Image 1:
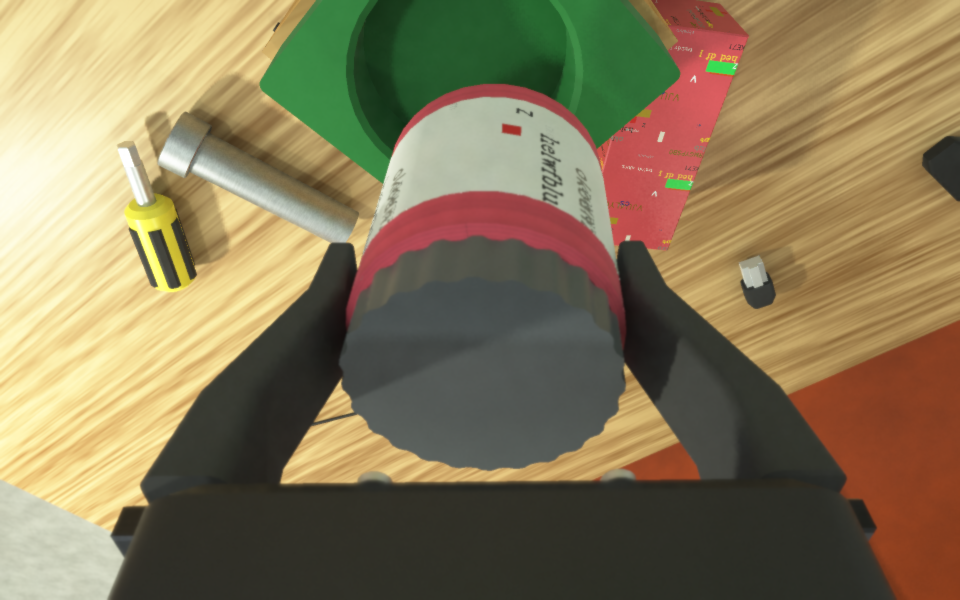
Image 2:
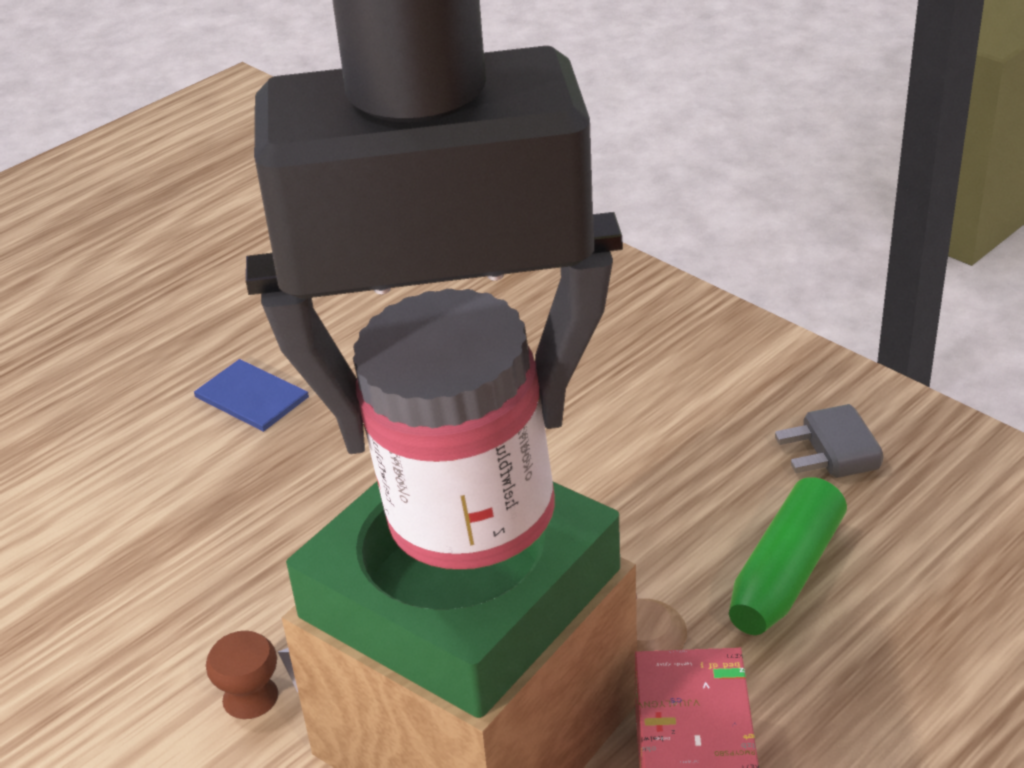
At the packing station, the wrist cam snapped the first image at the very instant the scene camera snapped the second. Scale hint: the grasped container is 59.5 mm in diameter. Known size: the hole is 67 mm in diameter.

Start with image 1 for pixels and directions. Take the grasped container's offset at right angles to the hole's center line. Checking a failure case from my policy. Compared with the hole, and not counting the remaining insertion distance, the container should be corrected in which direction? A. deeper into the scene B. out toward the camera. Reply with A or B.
B
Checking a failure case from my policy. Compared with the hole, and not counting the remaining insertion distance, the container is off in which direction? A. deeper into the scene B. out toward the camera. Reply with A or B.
A
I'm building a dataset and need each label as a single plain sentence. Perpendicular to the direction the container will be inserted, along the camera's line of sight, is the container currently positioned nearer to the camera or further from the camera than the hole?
It is positioned further from the camera.
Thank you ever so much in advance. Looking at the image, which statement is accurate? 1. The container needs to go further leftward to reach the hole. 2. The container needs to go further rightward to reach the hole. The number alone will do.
1
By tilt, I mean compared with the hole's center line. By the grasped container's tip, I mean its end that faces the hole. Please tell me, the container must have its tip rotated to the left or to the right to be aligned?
To the left.
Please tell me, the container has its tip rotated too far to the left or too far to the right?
Too far to the right.
